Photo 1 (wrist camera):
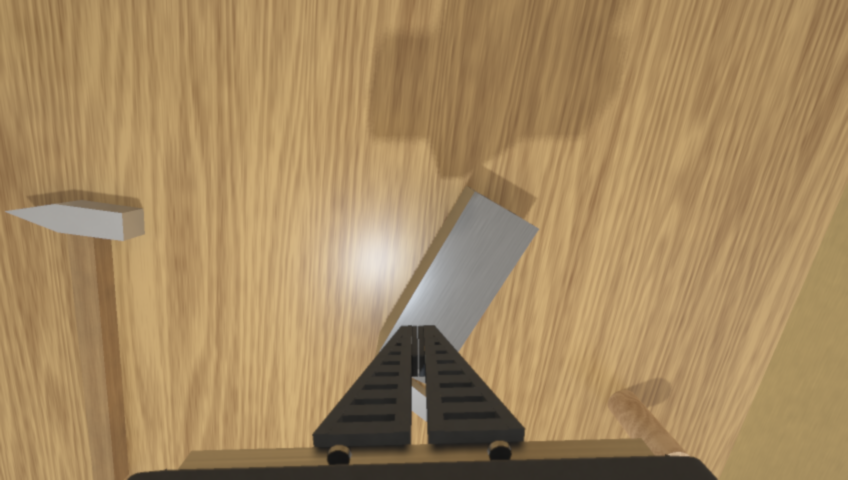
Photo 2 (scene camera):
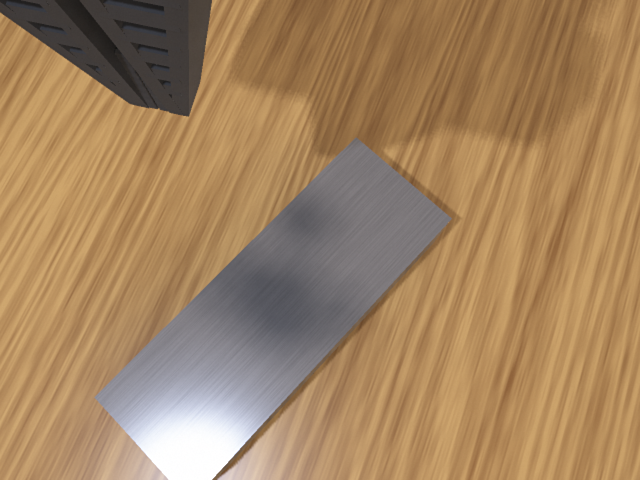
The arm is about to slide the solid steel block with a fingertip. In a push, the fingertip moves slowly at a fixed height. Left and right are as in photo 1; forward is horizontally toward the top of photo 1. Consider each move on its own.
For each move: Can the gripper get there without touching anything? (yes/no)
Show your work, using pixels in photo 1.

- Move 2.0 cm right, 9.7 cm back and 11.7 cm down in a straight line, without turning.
Path of the gripper's tip: (417, 334) to (442, 367)
Height above the table: 13.7 cm to 2.0 cm
After 12.9 cm, a finger hits the solid steel block at (442, 360).
Answer: no

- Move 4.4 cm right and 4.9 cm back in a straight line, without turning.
Path of the gripper's tip: (417, 334) to (518, 433)
Height above the table: 13.7 cm to 13.7 cm
Nothing is in the way.
Answer: yes

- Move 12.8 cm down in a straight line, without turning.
Path of the gripper's tip: (417, 334) to (416, 248)
Height above the table: 13.7 cm to 0.9 cm
After 10.5 cm, a finger hits the solid steel block at (429, 267).
Answer: no
